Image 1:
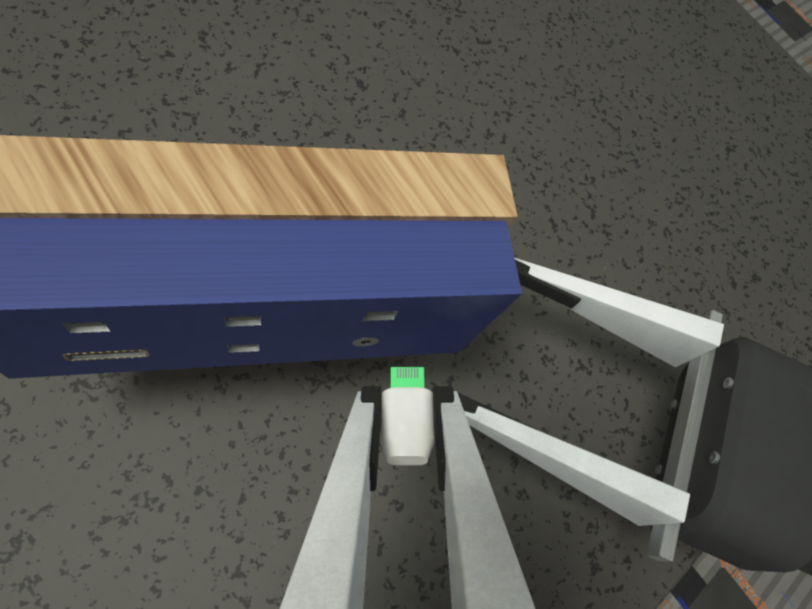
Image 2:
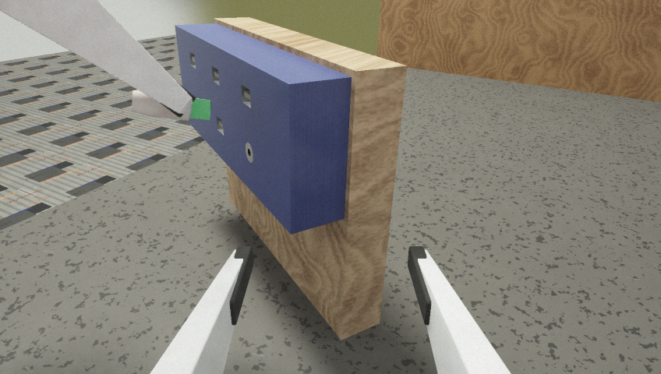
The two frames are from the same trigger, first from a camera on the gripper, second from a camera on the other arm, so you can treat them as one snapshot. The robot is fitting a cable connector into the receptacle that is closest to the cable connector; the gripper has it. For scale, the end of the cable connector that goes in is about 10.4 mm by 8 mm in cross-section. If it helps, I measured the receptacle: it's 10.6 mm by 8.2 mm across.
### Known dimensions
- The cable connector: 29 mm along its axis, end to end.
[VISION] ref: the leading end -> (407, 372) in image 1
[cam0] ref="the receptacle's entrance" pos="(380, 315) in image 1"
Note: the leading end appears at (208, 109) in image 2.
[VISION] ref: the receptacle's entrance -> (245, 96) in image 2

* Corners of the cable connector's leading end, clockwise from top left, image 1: (391, 366), (423, 366), (423, 378), (391, 378)
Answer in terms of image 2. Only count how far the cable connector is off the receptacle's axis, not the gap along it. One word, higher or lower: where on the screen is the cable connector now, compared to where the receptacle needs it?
lower
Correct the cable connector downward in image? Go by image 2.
No
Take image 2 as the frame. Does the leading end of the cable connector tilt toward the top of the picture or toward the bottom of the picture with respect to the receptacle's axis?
Down
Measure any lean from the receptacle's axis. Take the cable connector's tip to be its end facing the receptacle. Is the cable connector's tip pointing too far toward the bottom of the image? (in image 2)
Yes
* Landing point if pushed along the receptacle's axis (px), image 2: (252, 104)
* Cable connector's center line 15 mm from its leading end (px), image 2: (170, 105)
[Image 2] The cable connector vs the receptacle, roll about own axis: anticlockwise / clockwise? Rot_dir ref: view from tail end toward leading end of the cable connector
Anticlockwise
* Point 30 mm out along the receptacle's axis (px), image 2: (177, 104)
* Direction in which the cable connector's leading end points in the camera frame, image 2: [0.91, 0.05, 0.41]
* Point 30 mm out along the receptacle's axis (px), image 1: (391, 406)
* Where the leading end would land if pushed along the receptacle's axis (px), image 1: (399, 316)
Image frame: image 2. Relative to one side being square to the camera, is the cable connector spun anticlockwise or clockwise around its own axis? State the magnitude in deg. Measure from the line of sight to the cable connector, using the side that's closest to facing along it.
2 deg clockwise
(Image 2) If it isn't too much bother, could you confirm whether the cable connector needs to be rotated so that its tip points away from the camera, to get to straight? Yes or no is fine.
Yes
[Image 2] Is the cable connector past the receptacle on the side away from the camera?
No
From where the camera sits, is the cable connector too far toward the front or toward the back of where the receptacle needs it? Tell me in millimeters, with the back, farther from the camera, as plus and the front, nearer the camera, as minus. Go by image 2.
-6.2 mm
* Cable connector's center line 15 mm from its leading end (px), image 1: (407, 415)
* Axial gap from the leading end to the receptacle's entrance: 19.2 mm
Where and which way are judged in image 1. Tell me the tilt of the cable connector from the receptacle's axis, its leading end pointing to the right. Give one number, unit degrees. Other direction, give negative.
+7
